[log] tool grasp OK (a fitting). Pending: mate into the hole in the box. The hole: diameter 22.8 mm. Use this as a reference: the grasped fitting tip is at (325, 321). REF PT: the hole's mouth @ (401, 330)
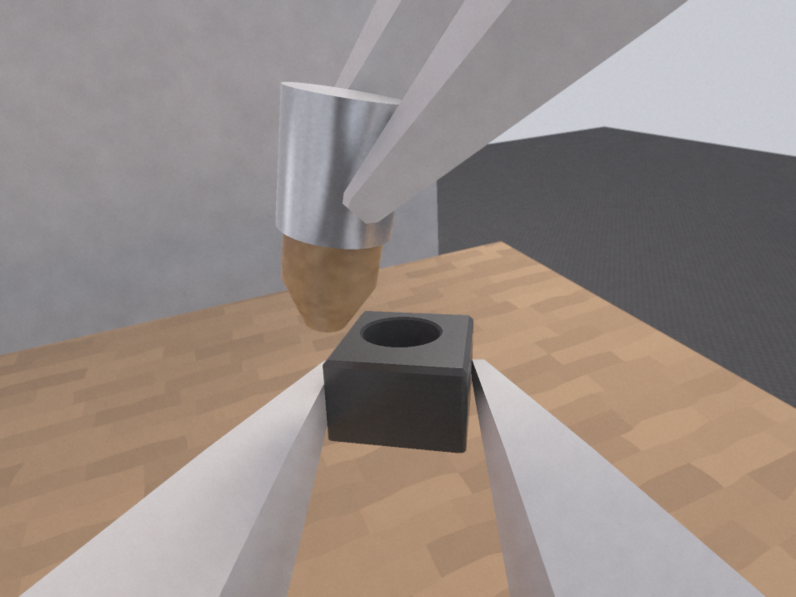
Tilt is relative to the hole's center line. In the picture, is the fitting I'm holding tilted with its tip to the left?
Yes

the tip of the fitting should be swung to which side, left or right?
right

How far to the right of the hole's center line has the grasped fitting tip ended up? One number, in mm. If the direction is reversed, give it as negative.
-19.0

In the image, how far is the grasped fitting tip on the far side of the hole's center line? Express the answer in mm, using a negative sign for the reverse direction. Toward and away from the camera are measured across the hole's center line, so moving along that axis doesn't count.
-28.5

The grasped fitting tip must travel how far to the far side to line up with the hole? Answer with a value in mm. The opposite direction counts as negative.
28.5

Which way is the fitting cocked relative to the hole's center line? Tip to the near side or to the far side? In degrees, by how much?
10 degrees to the far side

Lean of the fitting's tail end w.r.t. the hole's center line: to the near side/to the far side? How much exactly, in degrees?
10 degrees to the near side

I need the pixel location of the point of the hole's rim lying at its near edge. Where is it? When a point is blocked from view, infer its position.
(404, 346)

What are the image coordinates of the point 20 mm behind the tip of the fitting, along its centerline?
(333, 236)

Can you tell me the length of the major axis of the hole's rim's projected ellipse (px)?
77

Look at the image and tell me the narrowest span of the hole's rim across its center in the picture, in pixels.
29

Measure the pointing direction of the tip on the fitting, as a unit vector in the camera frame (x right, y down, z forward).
[-0.15, 0.88, 0.44]

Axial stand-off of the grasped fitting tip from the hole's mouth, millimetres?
14.6 mm

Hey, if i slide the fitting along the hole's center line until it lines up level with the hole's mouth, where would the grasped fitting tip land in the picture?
(329, 379)

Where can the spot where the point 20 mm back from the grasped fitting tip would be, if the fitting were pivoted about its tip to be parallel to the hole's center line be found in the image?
(318, 231)
